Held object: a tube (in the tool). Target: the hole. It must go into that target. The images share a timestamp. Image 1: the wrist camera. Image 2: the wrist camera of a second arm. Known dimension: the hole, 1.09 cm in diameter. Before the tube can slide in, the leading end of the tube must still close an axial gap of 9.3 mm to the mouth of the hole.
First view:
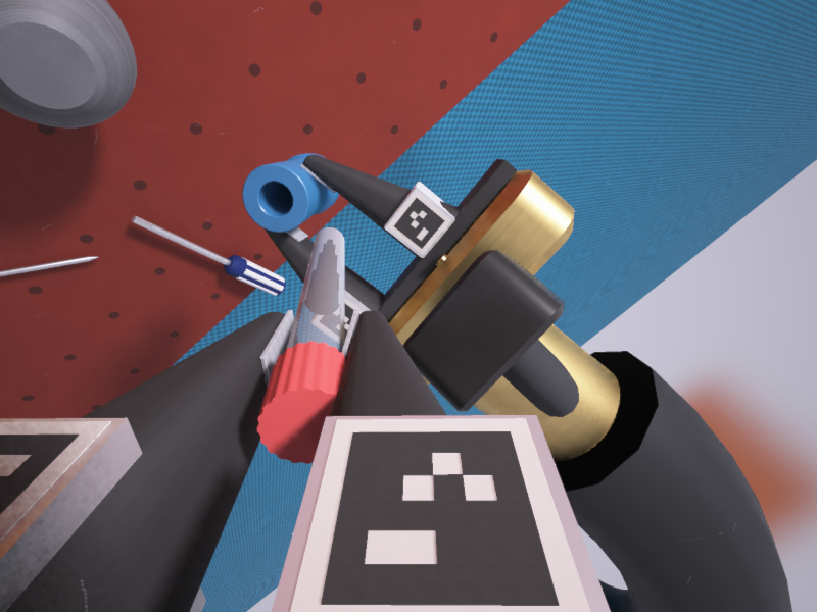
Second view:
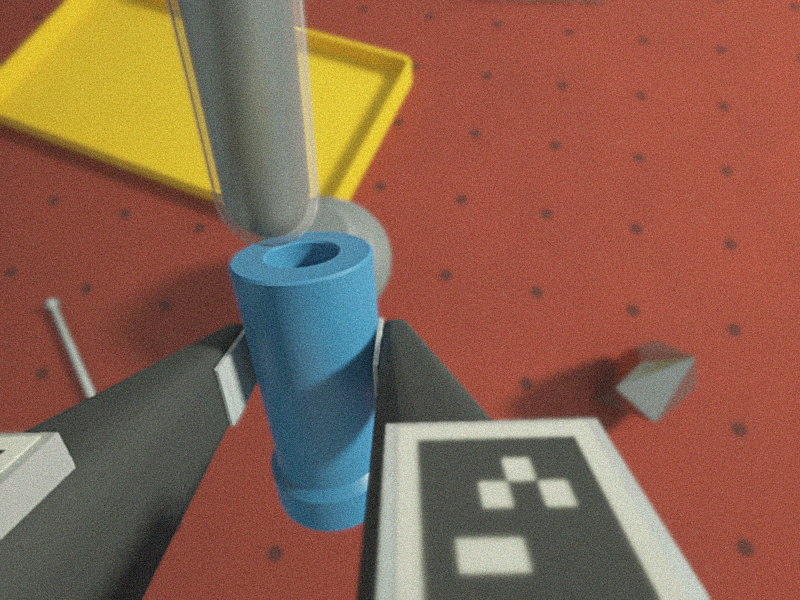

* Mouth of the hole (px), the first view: (275, 199)
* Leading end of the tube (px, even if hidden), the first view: (330, 238)
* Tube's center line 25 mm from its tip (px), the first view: (327, 263)
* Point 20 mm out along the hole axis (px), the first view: (251, 209)
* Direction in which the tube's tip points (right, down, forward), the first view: [-0.14, -0.40, 0.91]
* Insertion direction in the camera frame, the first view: [0.02, -0.38, 0.93]
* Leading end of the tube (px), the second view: (274, 240)
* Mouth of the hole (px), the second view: (302, 252)
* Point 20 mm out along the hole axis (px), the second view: (278, 106)
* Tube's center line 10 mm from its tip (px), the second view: (257, 128)
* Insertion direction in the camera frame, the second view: [0.04, 0.88, 0.47]
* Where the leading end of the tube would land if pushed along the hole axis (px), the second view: (291, 325)
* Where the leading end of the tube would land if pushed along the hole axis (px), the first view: (336, 232)

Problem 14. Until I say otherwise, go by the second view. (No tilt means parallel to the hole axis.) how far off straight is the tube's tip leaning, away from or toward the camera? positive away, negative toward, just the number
+9°

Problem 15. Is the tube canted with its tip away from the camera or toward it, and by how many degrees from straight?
Tip away from the camera, 9°

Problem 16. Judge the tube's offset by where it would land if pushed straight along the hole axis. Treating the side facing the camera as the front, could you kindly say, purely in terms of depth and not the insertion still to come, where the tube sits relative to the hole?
In front of it

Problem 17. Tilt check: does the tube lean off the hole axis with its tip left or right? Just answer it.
Left

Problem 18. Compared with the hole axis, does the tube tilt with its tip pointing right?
No

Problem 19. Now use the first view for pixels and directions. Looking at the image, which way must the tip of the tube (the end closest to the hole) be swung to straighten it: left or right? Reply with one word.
right

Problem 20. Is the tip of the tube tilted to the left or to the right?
The tip is tilted to the left.
